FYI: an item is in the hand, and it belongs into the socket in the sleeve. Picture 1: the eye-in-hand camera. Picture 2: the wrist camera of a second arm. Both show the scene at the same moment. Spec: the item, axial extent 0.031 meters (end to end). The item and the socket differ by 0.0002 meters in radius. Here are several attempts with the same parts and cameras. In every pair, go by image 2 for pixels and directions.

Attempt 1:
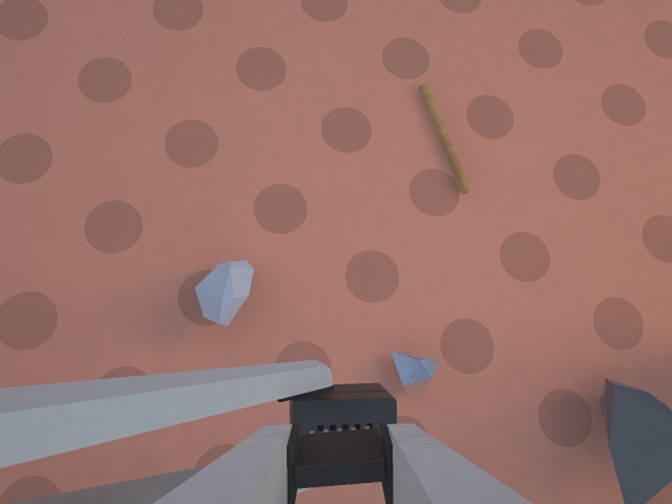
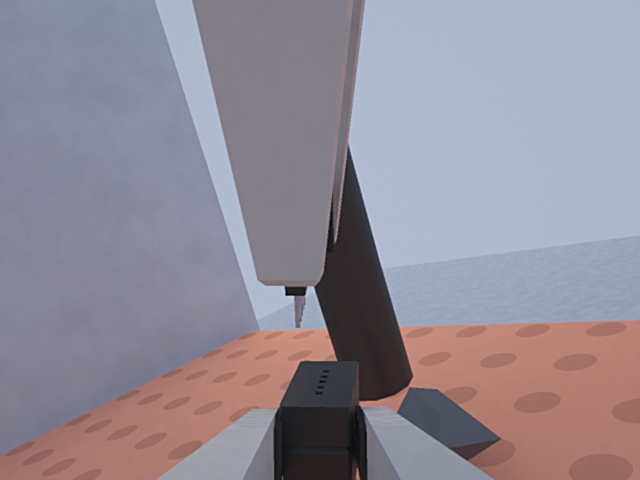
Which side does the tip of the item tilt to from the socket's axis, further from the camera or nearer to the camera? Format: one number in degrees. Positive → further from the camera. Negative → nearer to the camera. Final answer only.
7
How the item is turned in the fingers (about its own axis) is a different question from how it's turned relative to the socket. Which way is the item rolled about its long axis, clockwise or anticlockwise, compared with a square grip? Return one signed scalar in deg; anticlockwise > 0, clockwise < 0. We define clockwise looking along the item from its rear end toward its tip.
4
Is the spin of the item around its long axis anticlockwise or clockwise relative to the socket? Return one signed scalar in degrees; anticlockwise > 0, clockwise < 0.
4
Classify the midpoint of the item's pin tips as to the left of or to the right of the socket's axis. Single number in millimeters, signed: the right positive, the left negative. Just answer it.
-5
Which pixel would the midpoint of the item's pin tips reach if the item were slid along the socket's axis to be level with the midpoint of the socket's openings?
[303, 387]

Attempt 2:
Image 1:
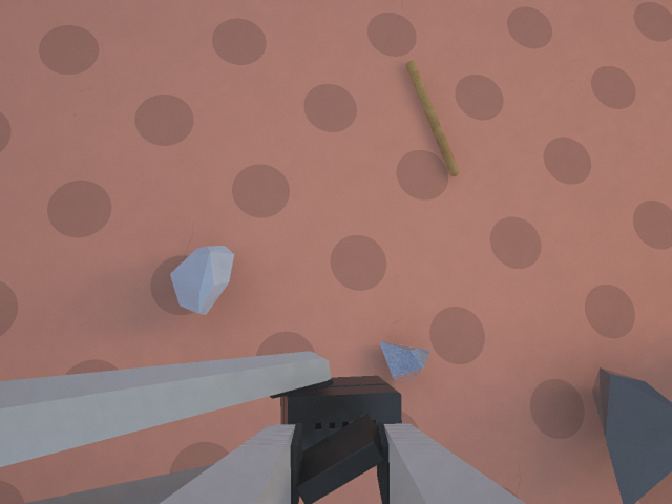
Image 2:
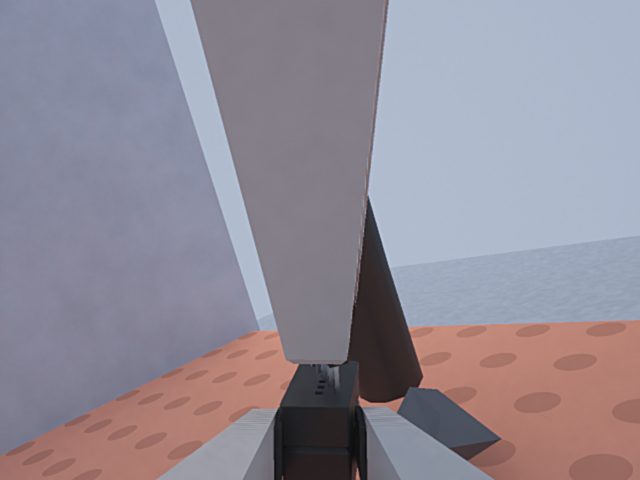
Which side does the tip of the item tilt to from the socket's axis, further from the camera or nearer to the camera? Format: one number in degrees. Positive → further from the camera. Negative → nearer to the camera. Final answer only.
10
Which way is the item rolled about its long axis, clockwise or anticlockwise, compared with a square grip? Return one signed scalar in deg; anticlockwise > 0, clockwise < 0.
30
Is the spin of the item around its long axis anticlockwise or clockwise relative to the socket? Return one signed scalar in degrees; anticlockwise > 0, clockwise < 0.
30
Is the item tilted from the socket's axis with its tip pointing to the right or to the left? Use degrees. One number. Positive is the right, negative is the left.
1
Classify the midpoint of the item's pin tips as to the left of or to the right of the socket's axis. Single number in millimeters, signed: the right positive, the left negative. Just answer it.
1
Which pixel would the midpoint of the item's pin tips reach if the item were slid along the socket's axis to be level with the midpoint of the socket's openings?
[324, 384]

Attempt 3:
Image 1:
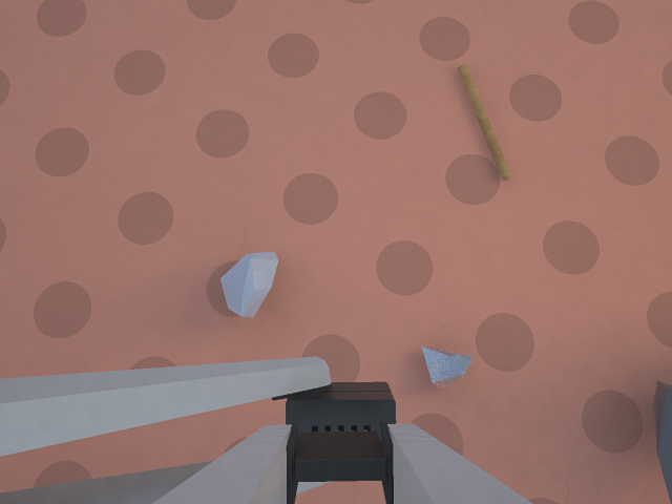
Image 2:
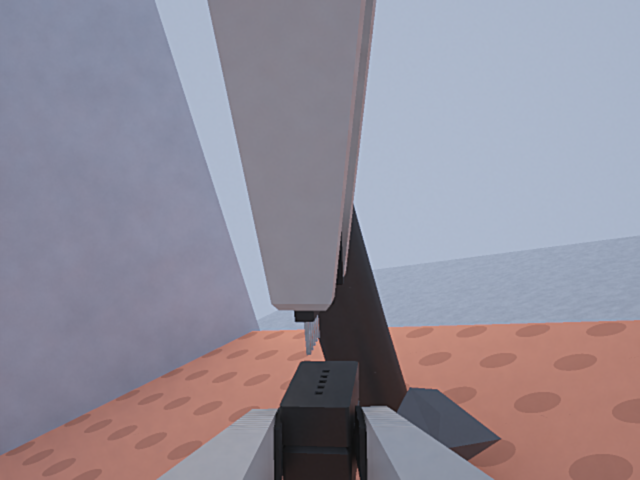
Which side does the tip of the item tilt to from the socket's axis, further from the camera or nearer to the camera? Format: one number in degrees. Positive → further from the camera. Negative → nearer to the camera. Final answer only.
-2
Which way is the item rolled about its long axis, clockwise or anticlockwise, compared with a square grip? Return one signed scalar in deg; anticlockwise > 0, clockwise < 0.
0
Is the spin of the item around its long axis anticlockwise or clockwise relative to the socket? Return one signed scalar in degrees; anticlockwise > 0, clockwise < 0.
0
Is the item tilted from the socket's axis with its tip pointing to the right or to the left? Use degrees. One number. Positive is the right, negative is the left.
2
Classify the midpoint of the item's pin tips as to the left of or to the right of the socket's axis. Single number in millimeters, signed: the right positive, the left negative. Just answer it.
-2
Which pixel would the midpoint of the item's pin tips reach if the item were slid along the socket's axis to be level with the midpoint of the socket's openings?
[314, 382]

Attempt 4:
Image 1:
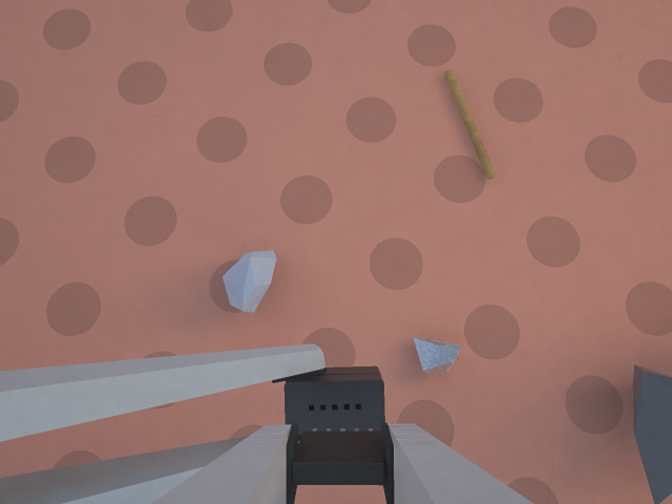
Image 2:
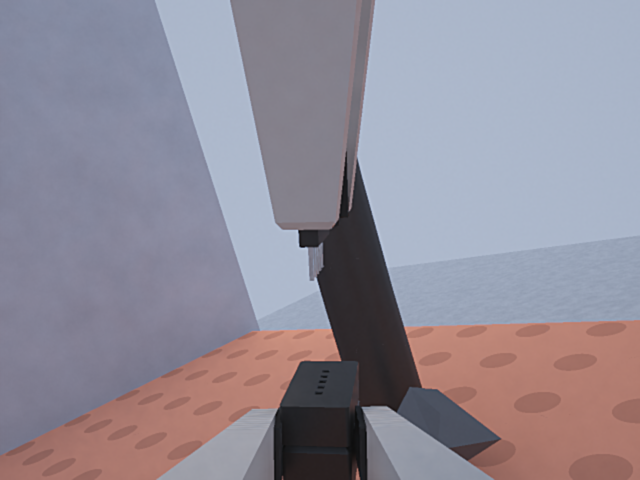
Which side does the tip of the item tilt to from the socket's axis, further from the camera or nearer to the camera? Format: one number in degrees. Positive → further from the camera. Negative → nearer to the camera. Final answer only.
2
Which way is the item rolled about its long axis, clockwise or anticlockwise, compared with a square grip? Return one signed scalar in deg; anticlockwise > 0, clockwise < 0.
0
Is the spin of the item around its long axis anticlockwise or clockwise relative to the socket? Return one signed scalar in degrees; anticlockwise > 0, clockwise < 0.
-1
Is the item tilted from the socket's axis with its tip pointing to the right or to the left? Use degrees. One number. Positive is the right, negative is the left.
0
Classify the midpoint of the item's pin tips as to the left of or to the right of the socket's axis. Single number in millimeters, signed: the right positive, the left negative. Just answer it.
0
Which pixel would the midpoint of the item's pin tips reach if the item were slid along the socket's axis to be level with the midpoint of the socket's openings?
[320, 378]

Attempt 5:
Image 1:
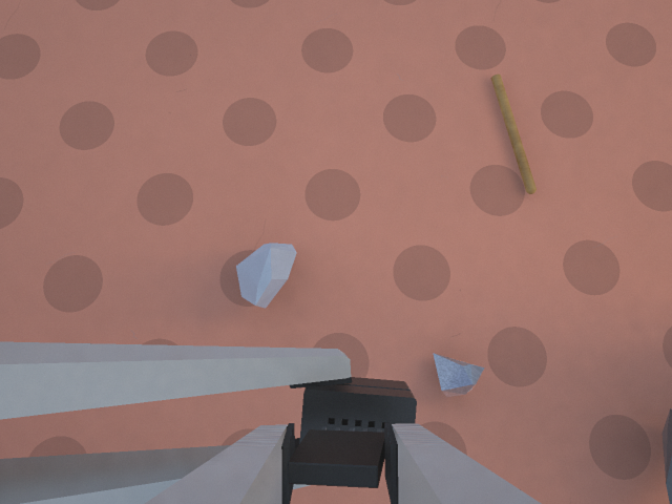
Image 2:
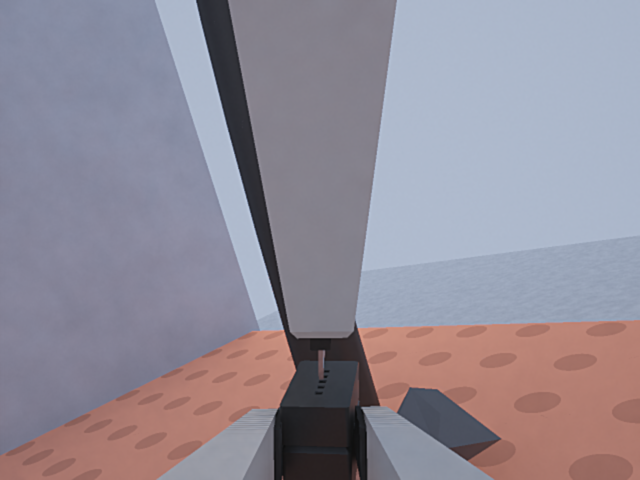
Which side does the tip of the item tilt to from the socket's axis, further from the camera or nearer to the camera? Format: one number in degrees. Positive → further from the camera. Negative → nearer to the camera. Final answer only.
9
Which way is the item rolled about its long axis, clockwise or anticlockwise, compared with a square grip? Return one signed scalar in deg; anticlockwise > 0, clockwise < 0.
0
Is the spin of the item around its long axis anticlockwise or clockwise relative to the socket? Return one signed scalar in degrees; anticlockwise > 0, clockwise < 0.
5
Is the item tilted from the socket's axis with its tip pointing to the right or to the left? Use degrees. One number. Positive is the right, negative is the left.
-1
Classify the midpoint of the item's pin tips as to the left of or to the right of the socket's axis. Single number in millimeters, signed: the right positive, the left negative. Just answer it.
0
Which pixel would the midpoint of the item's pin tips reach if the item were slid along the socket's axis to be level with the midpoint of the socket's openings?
[322, 384]
